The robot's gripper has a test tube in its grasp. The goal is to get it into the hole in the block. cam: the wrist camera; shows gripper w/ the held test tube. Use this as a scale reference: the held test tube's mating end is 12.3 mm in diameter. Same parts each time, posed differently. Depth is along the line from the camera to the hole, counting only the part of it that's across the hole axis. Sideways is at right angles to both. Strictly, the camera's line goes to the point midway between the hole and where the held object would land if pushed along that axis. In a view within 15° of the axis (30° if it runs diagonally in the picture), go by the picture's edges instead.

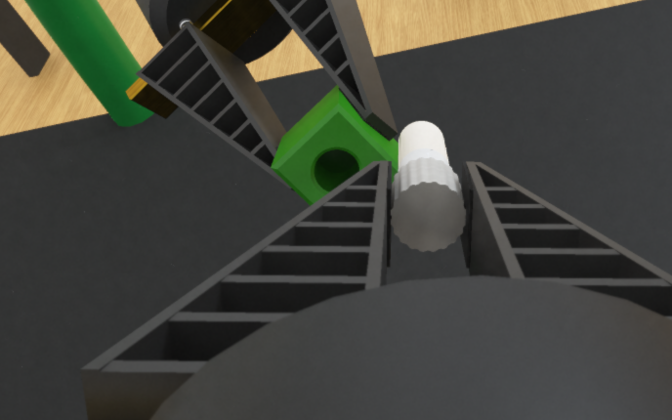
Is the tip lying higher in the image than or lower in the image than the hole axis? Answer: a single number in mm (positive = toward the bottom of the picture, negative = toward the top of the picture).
-10
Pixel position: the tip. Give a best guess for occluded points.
(421, 142)

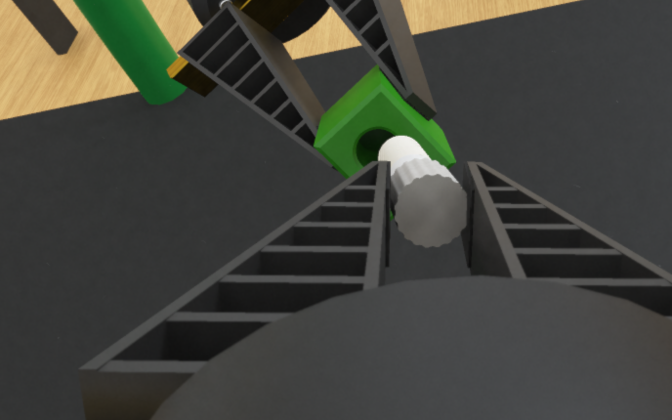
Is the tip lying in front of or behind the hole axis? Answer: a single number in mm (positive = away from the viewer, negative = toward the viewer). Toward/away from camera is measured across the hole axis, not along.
-1
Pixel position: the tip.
(400, 157)

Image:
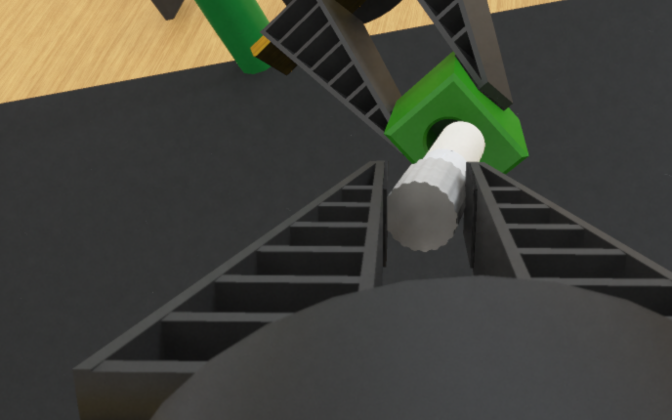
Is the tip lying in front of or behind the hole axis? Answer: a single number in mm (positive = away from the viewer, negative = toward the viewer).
-3
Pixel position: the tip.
(462, 142)

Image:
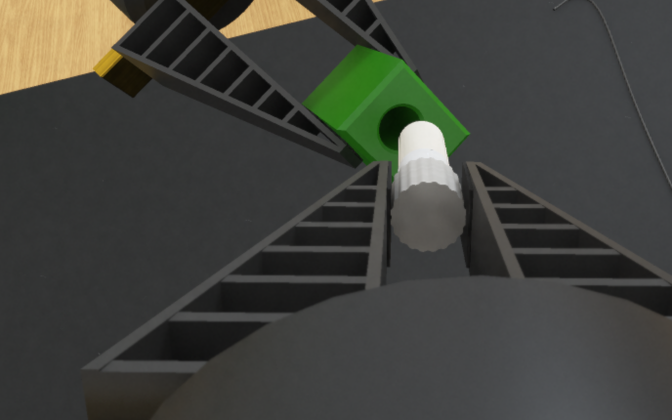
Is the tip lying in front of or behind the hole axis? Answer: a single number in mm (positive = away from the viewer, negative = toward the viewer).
2
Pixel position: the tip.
(421, 142)

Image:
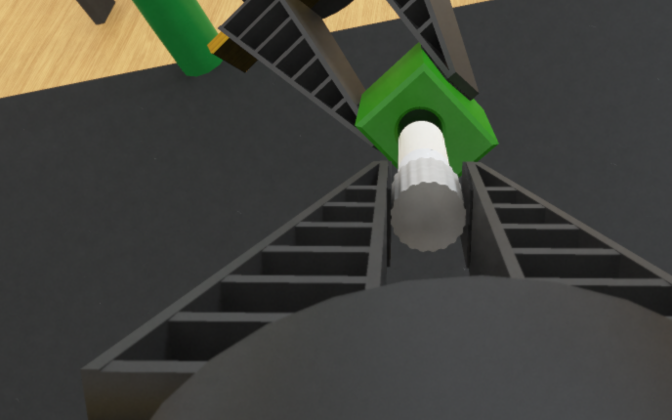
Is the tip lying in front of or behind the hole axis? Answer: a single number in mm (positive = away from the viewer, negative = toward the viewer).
0
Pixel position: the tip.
(421, 142)

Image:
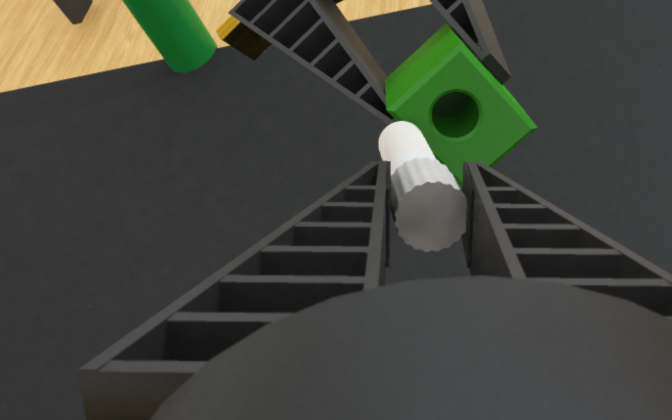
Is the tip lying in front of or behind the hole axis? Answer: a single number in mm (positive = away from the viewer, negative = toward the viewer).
3
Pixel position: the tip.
(400, 142)

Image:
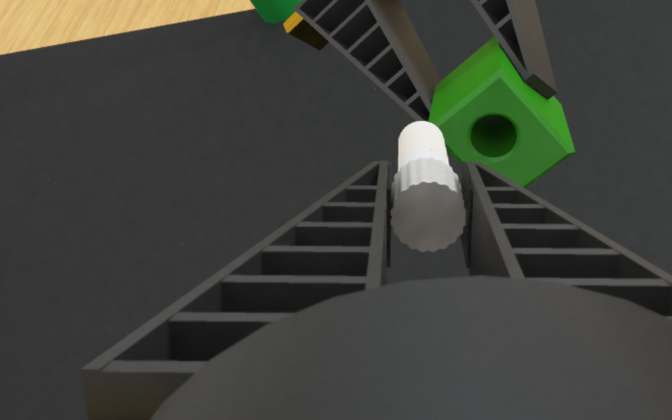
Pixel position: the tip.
(421, 142)

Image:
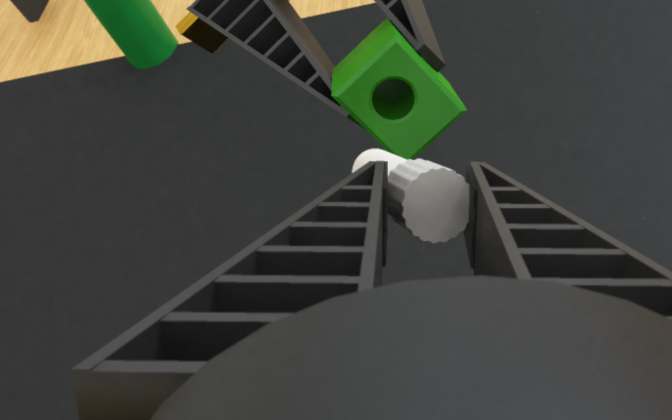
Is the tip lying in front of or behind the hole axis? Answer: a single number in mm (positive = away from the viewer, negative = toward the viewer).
12
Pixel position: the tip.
(373, 171)
